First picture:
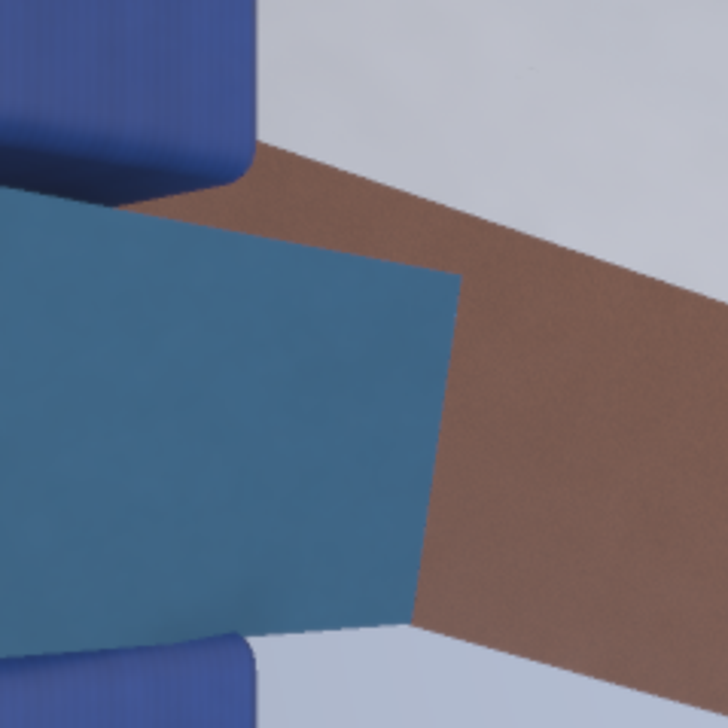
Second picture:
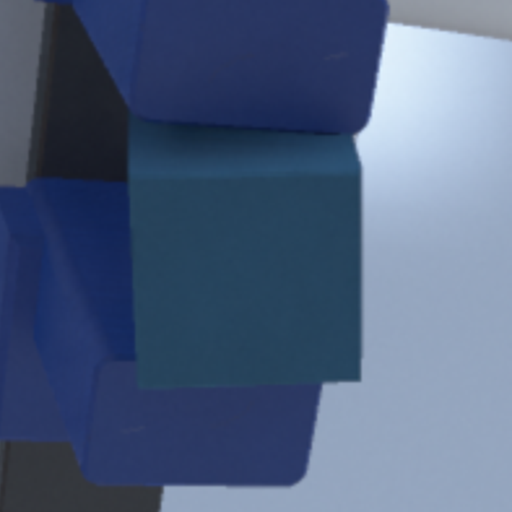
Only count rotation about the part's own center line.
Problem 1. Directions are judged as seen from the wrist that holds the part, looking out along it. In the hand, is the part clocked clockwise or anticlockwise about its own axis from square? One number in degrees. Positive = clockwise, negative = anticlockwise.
9
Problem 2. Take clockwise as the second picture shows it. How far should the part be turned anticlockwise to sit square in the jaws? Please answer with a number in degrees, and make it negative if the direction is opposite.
-9
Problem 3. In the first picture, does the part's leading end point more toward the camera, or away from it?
Away
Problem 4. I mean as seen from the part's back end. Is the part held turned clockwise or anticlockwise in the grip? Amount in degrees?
9 deg clockwise
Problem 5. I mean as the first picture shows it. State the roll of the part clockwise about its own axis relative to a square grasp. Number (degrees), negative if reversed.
9
